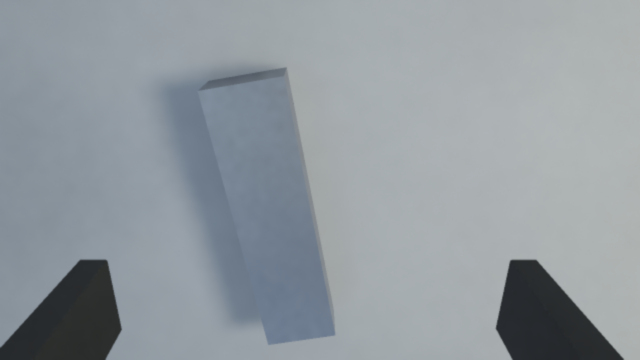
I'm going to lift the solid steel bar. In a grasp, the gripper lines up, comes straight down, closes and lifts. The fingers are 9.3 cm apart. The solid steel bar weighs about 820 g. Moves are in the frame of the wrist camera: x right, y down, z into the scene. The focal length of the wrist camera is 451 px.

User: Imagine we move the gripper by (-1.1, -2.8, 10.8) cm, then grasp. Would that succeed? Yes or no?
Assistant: Yes
